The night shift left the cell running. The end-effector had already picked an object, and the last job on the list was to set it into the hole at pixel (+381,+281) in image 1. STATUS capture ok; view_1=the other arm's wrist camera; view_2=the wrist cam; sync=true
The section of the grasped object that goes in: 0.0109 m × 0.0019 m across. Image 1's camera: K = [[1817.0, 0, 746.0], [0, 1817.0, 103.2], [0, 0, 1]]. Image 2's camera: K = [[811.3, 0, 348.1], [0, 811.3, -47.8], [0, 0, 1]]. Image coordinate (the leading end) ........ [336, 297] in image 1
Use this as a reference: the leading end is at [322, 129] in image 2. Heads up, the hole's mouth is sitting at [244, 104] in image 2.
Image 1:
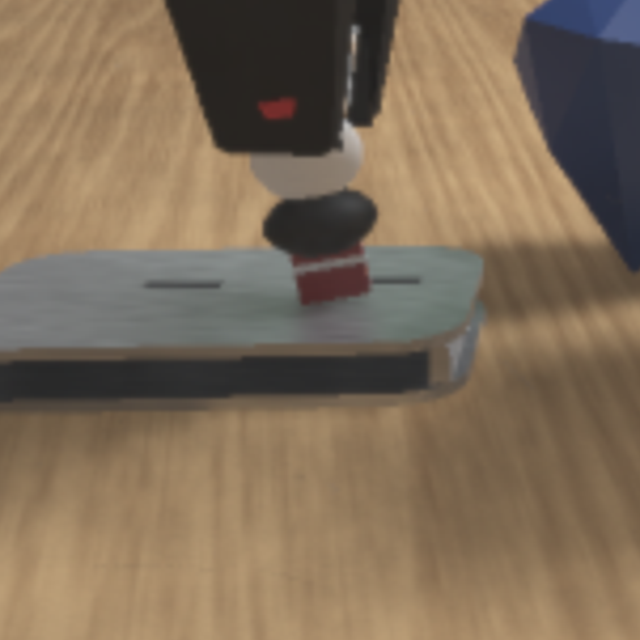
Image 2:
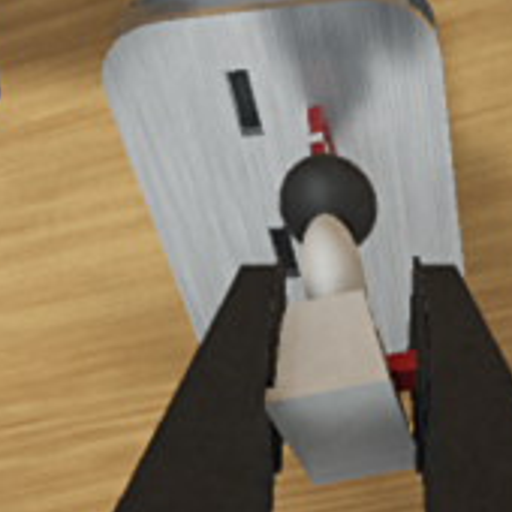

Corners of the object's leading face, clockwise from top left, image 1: [303, 300], [370, 289], [369, 294], [302, 305]
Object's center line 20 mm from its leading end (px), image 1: [311, 177]
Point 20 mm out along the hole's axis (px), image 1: [376, 161]
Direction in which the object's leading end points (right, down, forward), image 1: [0.13, 0.95, 0.30]
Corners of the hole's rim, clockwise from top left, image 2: [223, 71], [247, 68], [264, 135], [241, 137]
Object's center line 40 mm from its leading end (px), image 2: [347, 427]
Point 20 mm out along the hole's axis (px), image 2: [226, 214]
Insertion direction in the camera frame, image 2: [0.00, -0.51, 0.86]
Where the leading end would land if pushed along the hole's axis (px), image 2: [322, 125]
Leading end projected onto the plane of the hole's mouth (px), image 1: [336, 302]
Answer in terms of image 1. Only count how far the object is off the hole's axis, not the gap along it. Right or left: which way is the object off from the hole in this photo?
It's off to the left.
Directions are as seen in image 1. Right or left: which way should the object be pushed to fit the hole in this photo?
It should be pushed to the right.
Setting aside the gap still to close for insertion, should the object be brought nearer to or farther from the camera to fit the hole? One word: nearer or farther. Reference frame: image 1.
farther
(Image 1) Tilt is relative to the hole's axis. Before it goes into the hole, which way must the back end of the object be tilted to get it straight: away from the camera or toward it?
The back end must be tilted 3° away from the camera.
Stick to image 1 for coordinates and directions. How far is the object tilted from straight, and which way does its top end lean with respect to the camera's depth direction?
3 degrees, top end toward the camera
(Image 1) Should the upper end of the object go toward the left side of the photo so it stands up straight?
No
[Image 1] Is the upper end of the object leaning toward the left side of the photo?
Yes
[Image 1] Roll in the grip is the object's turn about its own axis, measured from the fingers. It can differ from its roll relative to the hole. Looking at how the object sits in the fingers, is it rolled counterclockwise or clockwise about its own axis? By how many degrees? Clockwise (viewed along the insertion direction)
Counterclockwise, 12 degrees
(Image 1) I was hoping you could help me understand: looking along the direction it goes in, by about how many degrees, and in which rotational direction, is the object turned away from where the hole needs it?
4° counterclockwise
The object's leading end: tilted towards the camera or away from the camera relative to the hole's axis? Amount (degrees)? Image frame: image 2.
Towards, 6 degrees
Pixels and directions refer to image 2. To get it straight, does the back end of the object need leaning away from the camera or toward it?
Toward the camera
